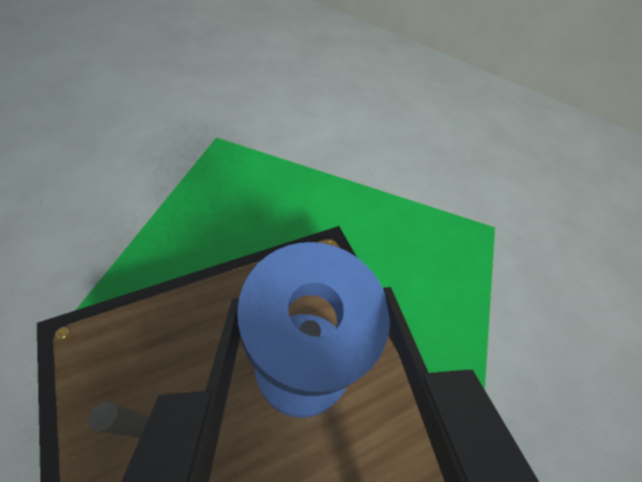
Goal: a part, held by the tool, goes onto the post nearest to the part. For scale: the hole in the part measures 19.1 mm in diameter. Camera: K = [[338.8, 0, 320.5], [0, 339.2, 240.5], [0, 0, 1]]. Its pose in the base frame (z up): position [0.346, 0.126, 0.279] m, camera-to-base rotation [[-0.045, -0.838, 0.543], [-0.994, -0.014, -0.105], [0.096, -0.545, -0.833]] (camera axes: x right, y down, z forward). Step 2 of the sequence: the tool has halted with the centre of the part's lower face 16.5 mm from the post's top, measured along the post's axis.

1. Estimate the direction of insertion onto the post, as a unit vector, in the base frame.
[0.00, 0.00, -1.00]

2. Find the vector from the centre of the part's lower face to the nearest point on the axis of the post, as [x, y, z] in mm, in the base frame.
[1.3, -0.7, 0.0]

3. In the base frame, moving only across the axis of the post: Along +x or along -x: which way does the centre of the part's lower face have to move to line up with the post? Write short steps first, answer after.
Move right ≈ 0.4 mm, along [-0.23, -0.97, 0.00]
Move farther from the camera ≈ 1.4 mm, along [0.97, -0.23, 0.00]
x: 0.4 × -0.23 + 1.4 × 0.97 = 1.3 mm
Answer: +x

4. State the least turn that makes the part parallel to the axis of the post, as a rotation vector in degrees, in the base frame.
[-4, 2, 0]

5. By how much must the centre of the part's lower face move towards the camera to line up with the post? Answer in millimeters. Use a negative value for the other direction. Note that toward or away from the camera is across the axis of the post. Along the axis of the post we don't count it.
-1.4

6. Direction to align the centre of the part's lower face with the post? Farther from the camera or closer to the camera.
Farther

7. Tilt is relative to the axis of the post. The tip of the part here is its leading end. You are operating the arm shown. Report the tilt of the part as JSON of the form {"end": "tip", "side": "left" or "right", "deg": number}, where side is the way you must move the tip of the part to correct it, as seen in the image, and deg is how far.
{"end": "tip", "side": "right", "deg": 4}

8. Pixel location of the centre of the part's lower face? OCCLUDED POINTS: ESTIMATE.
[311, 319]

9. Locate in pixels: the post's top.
[310, 330]

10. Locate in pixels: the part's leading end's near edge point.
[295, 394]

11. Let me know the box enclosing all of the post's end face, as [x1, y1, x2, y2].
[299, 320, 321, 341]

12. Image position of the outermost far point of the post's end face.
[312, 320]

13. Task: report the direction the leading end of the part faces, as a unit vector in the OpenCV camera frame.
[-0.16, 0.51, 0.85]

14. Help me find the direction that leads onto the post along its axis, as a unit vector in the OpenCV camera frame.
[-0.10, 0.54, 0.83]

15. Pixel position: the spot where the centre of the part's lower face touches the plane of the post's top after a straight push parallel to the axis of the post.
[308, 333]

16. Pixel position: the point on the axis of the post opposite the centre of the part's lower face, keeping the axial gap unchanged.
[313, 316]
